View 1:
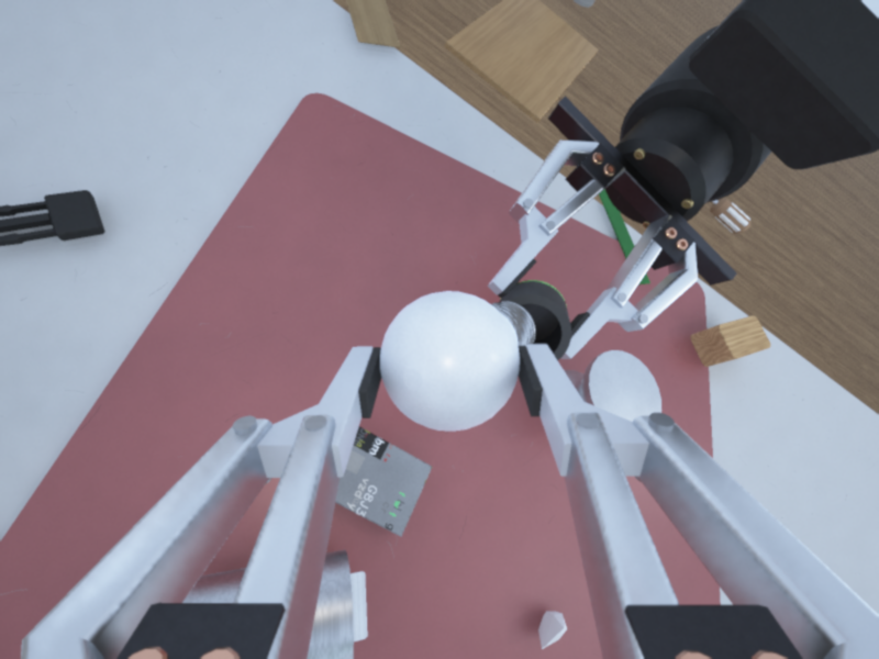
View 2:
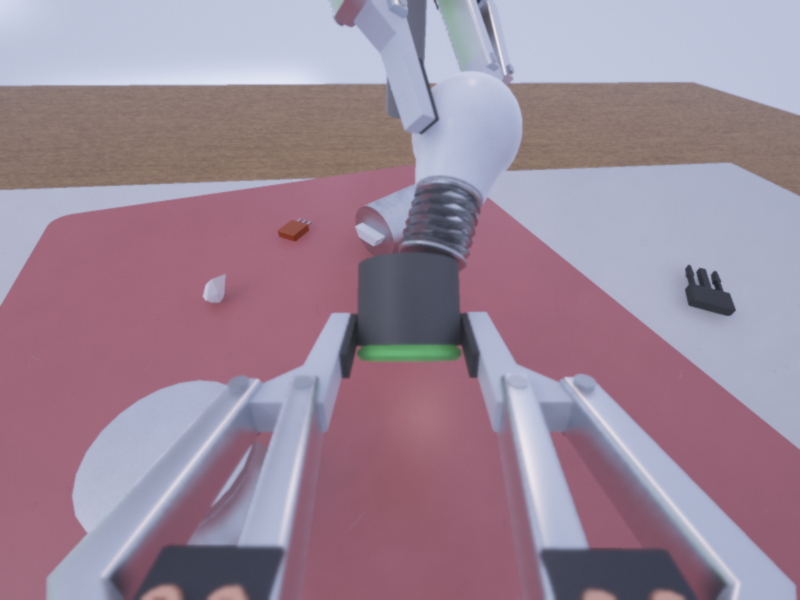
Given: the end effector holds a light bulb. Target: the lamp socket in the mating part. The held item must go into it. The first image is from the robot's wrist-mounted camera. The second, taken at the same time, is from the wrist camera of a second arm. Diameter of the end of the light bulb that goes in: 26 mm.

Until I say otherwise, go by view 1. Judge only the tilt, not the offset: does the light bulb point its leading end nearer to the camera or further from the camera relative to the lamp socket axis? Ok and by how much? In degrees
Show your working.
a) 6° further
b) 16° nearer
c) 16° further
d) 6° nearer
Leading end at [506, 330]
50 mm back along its center line: [454, 357]
If it were straight, that would be at [493, 383]
The difference has a component of 15.2 px nearer to the camera
At about 2.92 px/mm, that's 15.2 / 2.92 = 5.2 mm
Its tail end leans asin(5.2 / 50) = 6° that way, so its leading end points further from the camera
Answer: a
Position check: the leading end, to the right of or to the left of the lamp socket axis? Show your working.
Leading end at [506, 330], lamp socket at [529, 333]
Gap along the axis ≈ 3.5 mm
Pushed straight in, it lands at [507, 327]
Its miss has a component of 22.9 px to the left
Scale that way ≈ 2.37 px/mm
Offset = 22.9 / 2.37 = 9.7 mm
Answer: left
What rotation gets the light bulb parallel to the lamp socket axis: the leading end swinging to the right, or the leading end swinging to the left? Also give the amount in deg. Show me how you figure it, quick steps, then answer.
Leading end at [506, 330]
50 mm back along its center line: [454, 357]
If it were straight, that would be at [493, 383]
The difference has a component of 42.7 px to the left
At about 3.24 px/mm, that's 42.7 / 3.24 = 13.2 mm
Its tail end leans asin(13.2 / 50) = 15° that way, so its leading end points to the right
Answer: 15° left
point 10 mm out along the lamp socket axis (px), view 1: [528, 341]
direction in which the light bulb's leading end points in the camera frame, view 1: [0.48, -0.17, 0.86]
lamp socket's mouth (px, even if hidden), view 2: [408, 266]
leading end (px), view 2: [431, 260]
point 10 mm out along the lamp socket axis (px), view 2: [407, 238]
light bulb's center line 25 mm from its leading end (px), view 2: [448, 198]
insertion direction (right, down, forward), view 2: [0.01, 0.99, -0.15]
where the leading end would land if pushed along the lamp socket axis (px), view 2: [431, 269]
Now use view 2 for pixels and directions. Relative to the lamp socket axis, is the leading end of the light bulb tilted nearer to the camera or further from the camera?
nearer
